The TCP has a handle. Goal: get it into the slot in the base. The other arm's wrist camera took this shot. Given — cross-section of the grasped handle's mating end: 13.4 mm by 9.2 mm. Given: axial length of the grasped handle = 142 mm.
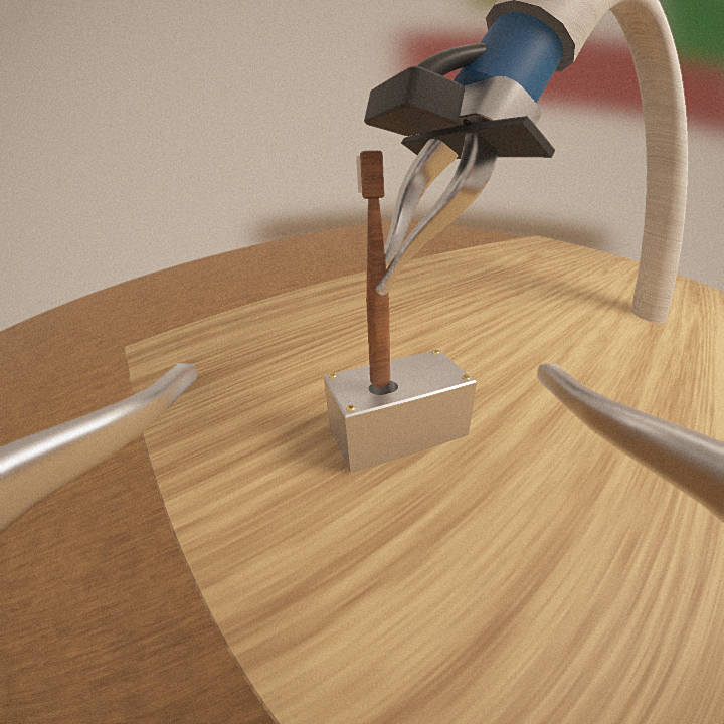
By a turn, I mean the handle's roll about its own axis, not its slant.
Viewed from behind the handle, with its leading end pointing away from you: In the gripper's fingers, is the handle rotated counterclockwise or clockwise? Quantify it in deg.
0 deg
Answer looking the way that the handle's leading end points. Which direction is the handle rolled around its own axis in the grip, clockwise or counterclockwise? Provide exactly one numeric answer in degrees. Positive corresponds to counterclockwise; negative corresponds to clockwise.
0
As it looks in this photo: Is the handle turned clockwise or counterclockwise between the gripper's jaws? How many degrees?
0 deg
